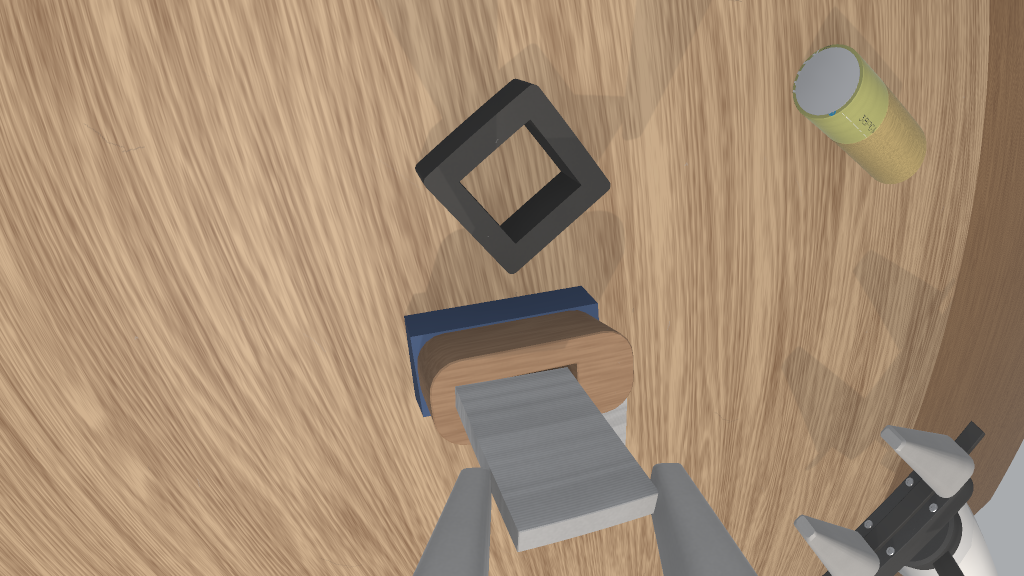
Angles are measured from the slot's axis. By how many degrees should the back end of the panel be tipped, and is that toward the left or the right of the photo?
2°, toward the left.

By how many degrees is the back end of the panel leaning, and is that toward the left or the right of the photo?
2°, toward the right.

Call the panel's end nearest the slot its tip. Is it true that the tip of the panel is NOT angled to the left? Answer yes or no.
no

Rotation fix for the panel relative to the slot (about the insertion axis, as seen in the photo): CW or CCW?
CCW

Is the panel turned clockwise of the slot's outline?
Yes.

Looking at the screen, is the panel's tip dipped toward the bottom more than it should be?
No

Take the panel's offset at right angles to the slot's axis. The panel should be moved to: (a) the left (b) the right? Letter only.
b

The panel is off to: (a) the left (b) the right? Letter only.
a

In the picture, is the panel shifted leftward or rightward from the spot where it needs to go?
It's shifted leftward.

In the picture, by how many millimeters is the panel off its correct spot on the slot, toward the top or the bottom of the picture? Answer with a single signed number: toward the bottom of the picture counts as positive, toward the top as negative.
-4.8 mm
